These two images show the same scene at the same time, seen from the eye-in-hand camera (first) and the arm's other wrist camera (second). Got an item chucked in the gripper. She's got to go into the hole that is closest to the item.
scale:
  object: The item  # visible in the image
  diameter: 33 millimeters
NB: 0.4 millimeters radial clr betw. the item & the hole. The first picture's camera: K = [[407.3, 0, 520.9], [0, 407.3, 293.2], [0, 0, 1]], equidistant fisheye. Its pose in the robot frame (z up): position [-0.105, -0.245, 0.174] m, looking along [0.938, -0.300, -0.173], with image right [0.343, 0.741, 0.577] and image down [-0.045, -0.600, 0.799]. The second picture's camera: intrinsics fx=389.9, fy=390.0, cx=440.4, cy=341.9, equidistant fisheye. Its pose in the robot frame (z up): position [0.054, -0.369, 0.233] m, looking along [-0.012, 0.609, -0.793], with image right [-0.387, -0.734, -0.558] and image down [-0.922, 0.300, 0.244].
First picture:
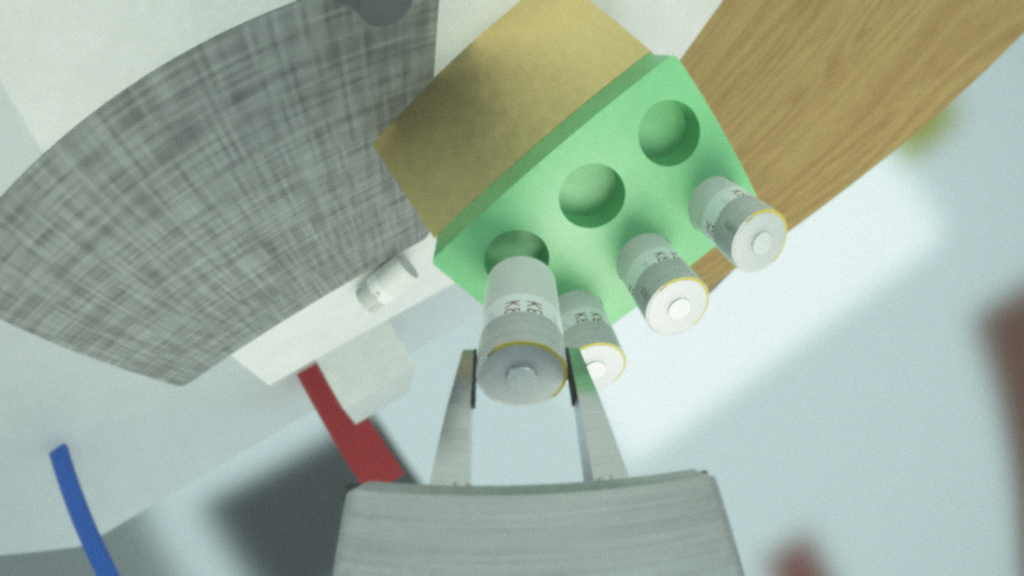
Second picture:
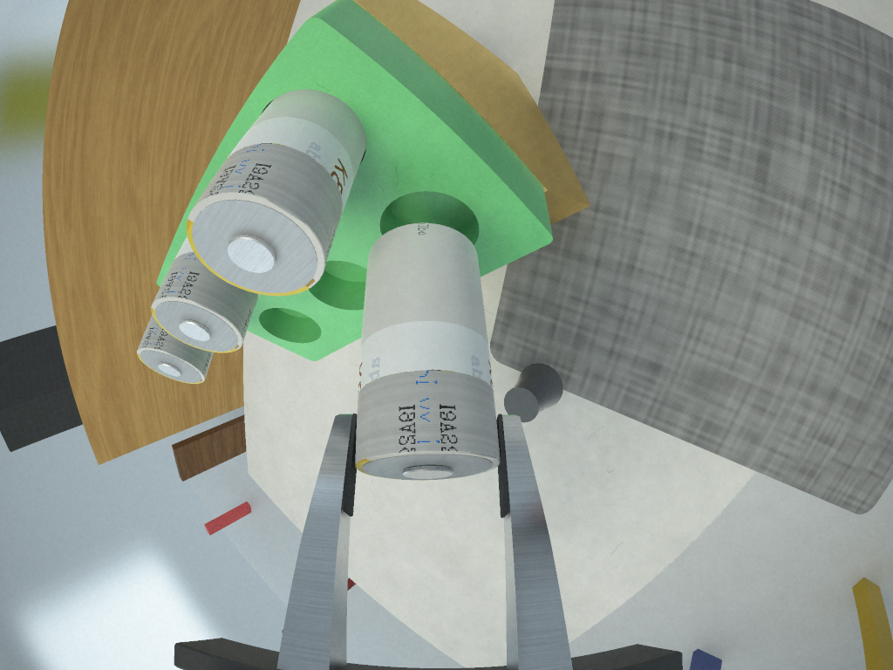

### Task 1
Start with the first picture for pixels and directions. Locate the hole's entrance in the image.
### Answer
[516, 260]
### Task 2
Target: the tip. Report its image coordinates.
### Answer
[521, 286]
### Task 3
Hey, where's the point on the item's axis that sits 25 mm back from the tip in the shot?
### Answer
[521, 317]
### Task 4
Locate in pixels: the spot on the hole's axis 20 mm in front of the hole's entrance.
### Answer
[520, 280]
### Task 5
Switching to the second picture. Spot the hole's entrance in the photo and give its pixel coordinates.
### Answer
[429, 230]
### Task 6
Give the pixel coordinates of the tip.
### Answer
[422, 262]
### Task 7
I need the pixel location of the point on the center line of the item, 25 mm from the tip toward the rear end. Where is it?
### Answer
[424, 333]
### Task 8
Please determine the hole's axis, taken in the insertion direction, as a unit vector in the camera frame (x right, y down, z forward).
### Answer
[0.06, -0.87, 0.50]
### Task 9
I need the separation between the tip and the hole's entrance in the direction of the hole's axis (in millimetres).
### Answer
18.5
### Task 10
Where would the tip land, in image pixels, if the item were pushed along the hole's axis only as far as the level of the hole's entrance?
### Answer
[427, 220]
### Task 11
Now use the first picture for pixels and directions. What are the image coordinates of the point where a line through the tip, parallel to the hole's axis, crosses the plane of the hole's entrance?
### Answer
[517, 267]
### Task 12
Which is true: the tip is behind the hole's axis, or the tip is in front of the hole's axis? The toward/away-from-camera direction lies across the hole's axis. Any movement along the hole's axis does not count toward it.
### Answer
behind
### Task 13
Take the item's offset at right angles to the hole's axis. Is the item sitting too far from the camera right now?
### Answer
Yes
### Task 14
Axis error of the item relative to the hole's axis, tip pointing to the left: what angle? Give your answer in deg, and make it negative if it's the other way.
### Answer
-5.5
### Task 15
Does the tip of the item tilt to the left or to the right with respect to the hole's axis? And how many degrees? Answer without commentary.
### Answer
5.5° right
